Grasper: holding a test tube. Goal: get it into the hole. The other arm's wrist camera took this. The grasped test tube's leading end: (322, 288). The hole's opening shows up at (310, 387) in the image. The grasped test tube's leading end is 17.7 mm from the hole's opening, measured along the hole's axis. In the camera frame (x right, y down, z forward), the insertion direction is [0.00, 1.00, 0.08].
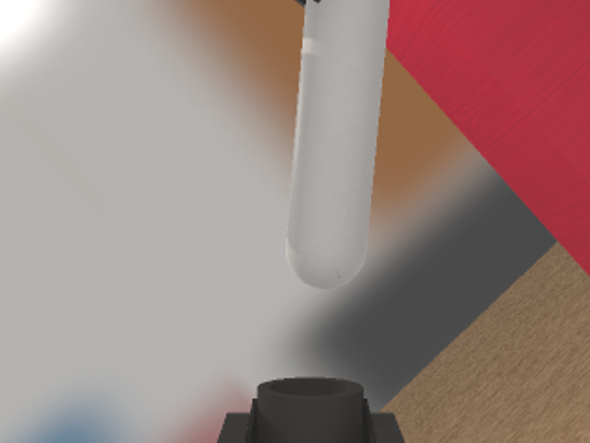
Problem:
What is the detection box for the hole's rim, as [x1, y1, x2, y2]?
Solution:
[269, 379, 351, 395]

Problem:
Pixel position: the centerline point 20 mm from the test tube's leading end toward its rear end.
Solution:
(332, 173)

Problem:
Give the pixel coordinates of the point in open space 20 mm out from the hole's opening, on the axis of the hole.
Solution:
(310, 275)

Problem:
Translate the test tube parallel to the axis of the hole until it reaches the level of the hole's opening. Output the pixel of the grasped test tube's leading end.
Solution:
(322, 387)

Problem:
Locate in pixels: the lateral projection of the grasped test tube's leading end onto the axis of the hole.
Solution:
(310, 288)

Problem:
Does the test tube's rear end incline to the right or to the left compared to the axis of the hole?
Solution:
Right

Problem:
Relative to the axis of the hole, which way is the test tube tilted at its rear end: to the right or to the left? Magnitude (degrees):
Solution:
4.9 degrees right

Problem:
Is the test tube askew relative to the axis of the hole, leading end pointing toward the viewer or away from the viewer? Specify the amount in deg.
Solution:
0.9 degrees away
